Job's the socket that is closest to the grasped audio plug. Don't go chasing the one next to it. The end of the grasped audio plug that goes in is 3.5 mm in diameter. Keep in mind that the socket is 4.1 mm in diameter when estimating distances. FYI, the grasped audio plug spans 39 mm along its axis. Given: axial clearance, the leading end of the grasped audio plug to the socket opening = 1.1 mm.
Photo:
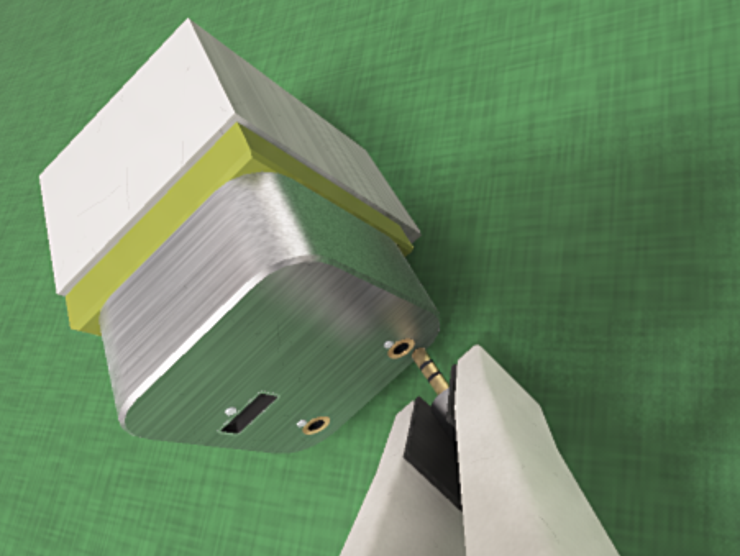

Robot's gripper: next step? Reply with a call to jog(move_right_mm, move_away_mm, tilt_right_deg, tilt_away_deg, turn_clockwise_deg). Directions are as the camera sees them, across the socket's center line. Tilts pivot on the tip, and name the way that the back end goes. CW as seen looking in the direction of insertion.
jog(-2.9, -2.9, -4, -3, 0)

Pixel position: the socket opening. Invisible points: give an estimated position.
x=401, y=348

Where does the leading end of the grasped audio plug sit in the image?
x=417, y=351

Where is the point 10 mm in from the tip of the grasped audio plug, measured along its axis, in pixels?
x=439, y=384

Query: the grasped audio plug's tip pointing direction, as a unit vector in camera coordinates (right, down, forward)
[-0.56, -0.64, 0.52]

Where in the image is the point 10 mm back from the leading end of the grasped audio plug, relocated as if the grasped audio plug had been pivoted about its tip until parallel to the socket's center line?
x=436, y=385

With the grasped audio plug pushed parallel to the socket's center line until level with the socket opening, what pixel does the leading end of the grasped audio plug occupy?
x=415, y=347
